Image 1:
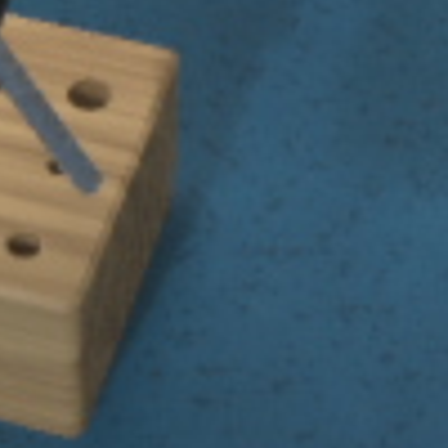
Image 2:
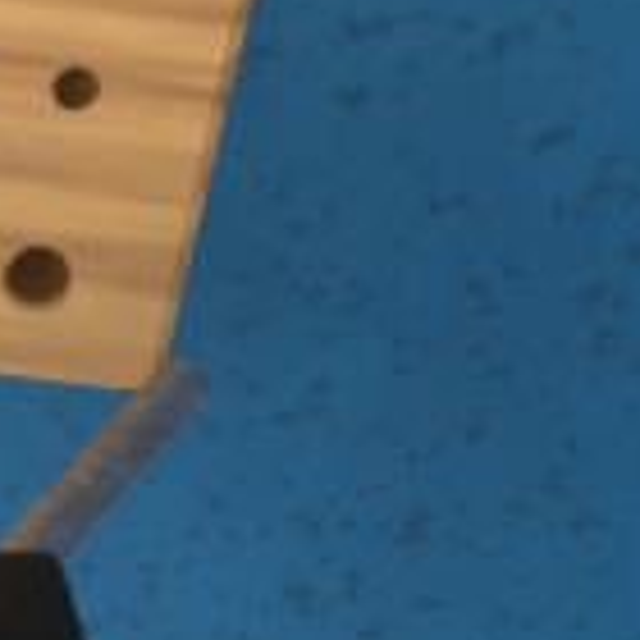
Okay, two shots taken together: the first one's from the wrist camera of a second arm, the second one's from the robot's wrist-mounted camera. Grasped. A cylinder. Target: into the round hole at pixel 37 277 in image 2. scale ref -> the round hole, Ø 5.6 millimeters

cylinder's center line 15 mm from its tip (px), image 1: [45, 124]
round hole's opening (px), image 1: [24, 243]
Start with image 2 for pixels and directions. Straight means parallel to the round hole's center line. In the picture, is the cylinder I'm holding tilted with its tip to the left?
No
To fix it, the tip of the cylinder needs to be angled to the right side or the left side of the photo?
It needs to be angled to the left side.
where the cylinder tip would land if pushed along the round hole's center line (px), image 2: [172, 281]
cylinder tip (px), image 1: [91, 186]
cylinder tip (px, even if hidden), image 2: [185, 380]
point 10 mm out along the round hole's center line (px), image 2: [39, 334]
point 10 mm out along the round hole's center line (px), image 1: [21, 204]
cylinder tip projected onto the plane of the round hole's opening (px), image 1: [92, 253]
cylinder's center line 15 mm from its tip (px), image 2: [106, 468]
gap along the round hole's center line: 16.9 mm
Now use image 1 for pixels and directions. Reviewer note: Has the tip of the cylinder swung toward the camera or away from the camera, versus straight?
The tip has swung 5° toward the camera.
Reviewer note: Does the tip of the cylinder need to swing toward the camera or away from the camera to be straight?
The tip needs to swing 5° away from the camera.
